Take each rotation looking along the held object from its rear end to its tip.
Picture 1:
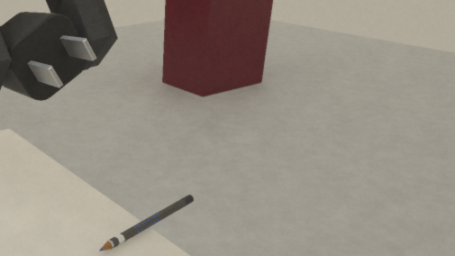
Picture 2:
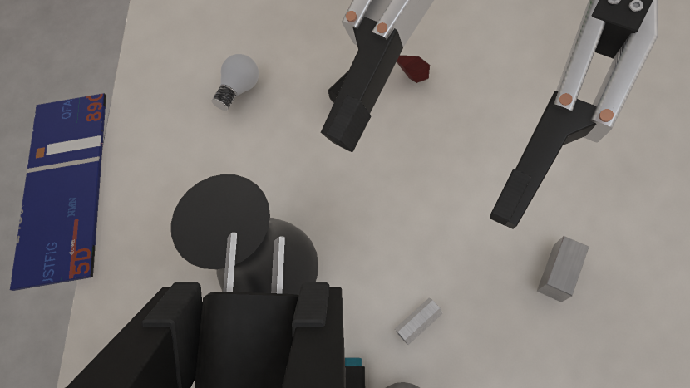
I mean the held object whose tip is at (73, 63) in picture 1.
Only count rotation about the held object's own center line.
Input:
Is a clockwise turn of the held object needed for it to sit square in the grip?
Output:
no
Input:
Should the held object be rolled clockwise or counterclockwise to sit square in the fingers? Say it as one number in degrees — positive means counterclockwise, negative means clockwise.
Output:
22.9
